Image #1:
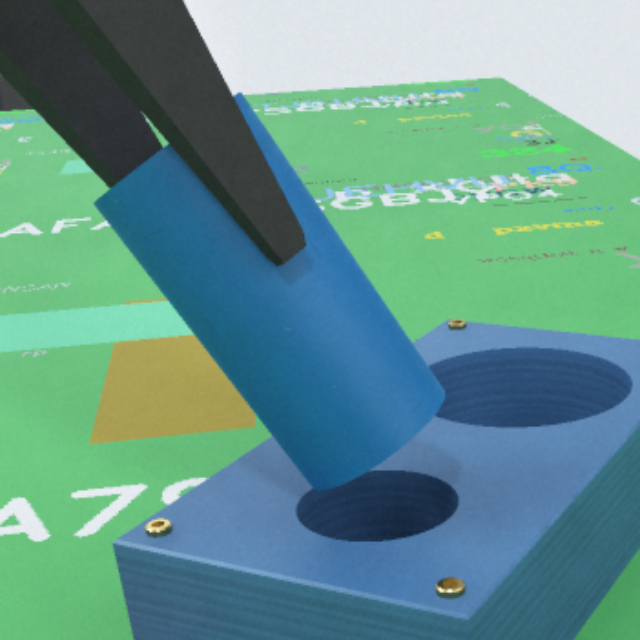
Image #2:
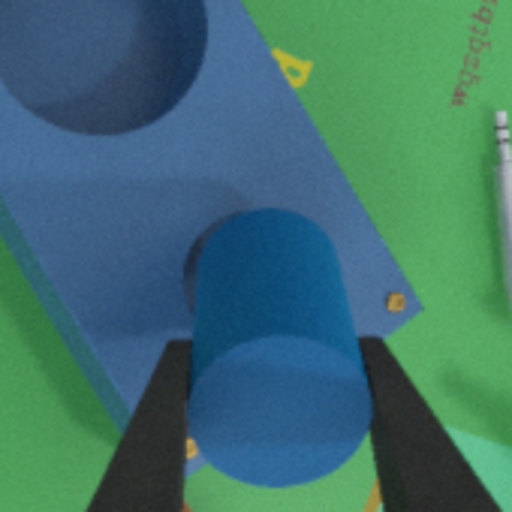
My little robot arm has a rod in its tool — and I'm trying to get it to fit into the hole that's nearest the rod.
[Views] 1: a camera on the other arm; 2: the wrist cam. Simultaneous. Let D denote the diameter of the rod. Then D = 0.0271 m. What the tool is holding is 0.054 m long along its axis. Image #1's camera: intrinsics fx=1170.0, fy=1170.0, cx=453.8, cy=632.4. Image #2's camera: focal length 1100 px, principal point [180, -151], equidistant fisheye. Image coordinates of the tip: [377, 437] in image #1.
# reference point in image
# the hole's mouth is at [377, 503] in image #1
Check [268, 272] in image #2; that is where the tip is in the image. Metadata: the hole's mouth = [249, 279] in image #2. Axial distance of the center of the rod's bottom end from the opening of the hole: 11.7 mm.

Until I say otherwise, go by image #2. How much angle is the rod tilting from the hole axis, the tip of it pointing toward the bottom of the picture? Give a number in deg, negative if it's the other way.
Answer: -24
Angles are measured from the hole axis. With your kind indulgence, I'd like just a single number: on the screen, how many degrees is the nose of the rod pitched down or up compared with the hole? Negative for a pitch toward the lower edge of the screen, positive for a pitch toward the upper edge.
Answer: +24°
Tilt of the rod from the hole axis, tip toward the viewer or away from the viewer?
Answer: away
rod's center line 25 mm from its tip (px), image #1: [285, 311]
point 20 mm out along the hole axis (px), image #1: [368, 391]
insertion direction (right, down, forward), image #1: [0.04, 0.85, 0.53]
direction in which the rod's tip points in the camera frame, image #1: [0.55, 0.73, 0.42]
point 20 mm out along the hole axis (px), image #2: [286, 277]
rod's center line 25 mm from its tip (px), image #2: [273, 330]
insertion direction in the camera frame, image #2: [-0.29, 0.37, 0.88]
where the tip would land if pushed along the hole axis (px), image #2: [247, 273]
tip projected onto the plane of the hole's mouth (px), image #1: [382, 501]
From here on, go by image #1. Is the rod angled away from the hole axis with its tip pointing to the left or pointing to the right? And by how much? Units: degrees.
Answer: 31° right
